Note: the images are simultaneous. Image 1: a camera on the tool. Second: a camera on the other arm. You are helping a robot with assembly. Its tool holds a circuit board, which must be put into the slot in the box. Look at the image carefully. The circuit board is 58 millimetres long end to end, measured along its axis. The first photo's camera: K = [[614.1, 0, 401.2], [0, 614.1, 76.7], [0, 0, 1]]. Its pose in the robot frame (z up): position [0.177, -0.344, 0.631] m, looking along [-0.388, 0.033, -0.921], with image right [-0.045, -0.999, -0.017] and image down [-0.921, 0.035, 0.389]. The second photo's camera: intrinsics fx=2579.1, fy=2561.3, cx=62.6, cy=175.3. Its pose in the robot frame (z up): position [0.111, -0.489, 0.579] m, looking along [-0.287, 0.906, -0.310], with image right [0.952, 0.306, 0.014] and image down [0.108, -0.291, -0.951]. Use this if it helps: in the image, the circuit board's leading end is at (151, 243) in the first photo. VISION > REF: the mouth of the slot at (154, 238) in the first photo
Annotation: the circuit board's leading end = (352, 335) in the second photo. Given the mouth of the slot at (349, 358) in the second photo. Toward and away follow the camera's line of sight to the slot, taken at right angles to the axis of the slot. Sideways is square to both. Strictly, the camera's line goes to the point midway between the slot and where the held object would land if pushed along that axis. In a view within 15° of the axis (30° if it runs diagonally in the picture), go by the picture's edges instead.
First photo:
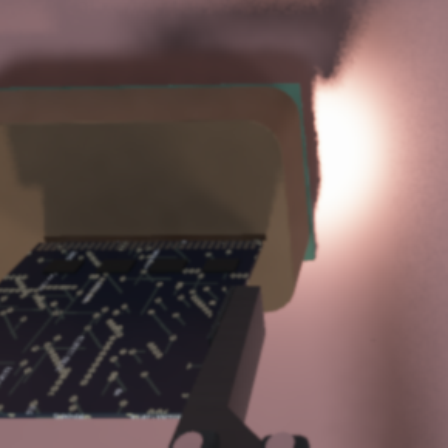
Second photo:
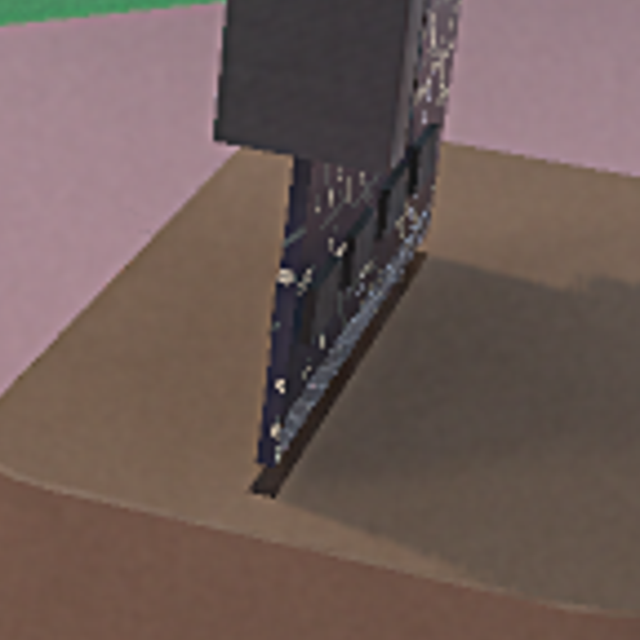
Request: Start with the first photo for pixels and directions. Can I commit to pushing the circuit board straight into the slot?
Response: Yes. It's lined up and straight, so guide it straight in.
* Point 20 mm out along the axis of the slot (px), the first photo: (123, 282)
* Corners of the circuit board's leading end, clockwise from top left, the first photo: (43, 241), (258, 240), (259, 245), (45, 246)
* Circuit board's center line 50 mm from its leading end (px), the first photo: (53, 382)
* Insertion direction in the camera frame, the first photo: [0.02, -0.32, 0.95]
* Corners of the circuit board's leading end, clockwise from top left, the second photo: (411, 233), (426, 236), (277, 464), (259, 460)
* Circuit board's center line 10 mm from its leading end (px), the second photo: (365, 237)
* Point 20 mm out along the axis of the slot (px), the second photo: (375, 160)
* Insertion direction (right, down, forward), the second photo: [-0.09, 0.94, 0.33]
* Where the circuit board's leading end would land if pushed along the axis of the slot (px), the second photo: (349, 358)
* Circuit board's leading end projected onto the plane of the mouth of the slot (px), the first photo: (154, 238)
